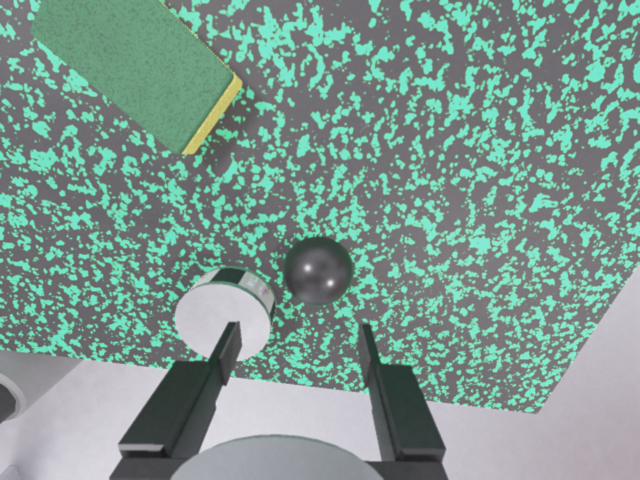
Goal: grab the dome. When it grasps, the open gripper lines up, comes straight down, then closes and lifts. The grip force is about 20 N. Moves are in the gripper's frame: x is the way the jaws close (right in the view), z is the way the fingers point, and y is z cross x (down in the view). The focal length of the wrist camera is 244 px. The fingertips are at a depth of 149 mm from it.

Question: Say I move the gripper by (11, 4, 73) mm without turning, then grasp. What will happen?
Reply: It slips out of the fingers as they lift.
